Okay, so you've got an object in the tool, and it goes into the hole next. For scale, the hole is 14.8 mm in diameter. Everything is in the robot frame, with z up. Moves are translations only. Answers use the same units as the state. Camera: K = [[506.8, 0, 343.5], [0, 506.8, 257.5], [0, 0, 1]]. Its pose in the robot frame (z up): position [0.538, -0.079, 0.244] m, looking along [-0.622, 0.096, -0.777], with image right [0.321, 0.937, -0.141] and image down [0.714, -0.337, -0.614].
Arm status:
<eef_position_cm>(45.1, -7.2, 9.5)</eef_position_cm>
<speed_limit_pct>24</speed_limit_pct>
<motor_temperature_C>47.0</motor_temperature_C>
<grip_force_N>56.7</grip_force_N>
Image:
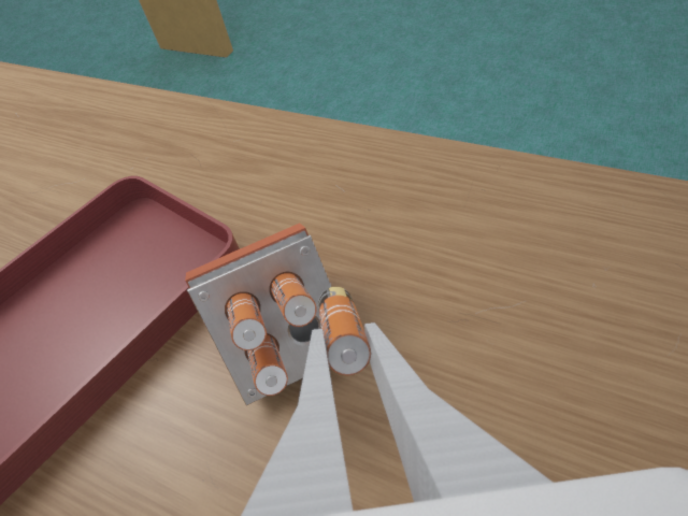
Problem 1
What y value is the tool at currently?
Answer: -7.2 cm
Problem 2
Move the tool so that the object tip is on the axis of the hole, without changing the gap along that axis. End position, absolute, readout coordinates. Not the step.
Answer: (46.5, -8.4, 7.7)
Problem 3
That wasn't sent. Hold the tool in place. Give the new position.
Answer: (45.1, -7.2, 9.5)
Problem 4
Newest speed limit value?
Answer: 24%
